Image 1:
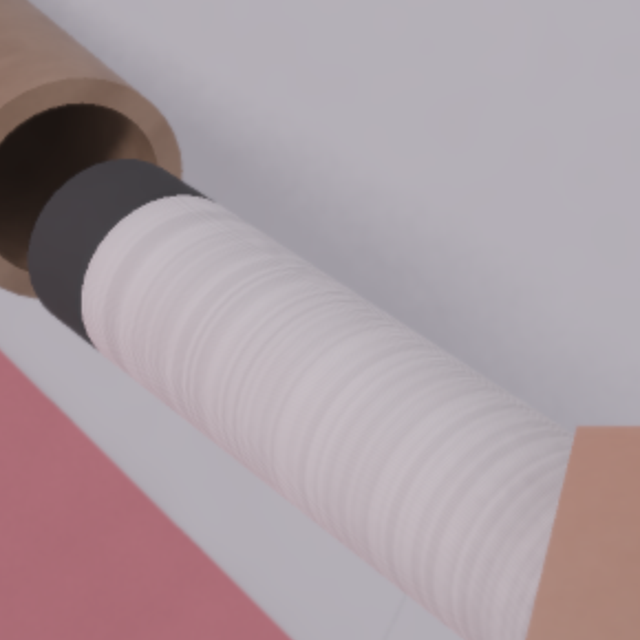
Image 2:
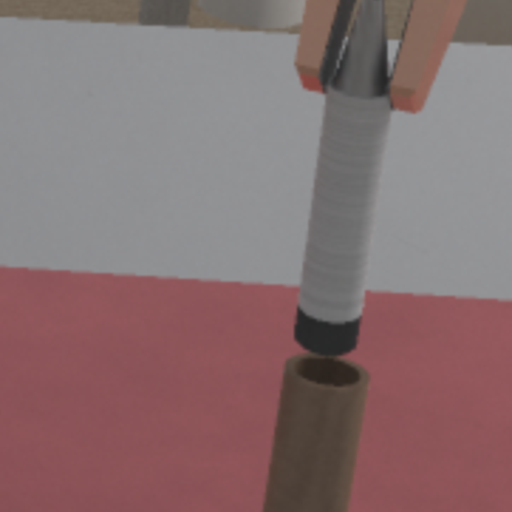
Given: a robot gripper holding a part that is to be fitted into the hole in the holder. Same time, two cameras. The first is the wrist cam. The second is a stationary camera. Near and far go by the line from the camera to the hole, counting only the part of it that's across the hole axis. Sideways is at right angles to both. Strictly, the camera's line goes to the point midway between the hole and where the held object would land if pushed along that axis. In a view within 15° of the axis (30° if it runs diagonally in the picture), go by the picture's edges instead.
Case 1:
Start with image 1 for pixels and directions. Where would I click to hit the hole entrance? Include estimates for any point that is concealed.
(70, 191)
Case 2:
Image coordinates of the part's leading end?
(107, 241)
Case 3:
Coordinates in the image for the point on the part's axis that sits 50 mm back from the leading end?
(441, 479)
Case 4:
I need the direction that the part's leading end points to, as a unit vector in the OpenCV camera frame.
[-0.68, -0.39, 0.62]
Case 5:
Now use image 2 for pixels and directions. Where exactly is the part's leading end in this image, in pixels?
(324, 342)
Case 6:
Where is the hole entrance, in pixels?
(327, 371)
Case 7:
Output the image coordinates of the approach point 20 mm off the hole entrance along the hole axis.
(338, 300)
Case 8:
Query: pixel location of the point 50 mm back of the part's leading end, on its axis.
(349, 168)
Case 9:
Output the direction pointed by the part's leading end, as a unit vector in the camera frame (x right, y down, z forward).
[-0.06, 0.92, 0.40]
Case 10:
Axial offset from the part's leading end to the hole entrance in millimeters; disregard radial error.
8 mm
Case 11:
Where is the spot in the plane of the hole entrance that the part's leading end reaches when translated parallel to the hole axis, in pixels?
(320, 369)
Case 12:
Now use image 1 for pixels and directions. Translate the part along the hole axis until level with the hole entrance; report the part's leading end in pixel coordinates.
(73, 207)
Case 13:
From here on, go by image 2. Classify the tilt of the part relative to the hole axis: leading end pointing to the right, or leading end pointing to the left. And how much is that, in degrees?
Right, 1°
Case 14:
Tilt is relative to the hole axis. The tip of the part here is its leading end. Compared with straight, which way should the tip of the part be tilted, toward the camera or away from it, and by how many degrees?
Toward the camera, 6°
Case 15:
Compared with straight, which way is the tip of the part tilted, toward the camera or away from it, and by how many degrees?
Away from the camera, 6°
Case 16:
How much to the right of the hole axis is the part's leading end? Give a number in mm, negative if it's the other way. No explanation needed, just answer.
-2
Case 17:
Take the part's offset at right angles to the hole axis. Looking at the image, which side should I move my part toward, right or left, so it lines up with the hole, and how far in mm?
Right, 2 mm
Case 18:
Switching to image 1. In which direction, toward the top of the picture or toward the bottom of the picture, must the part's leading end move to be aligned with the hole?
Up
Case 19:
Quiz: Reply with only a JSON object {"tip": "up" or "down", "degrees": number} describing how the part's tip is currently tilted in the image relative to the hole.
{"tip": "down", "degrees": 5}
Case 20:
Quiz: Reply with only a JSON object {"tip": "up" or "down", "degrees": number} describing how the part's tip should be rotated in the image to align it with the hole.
{"tip": "up", "degrees": 5}
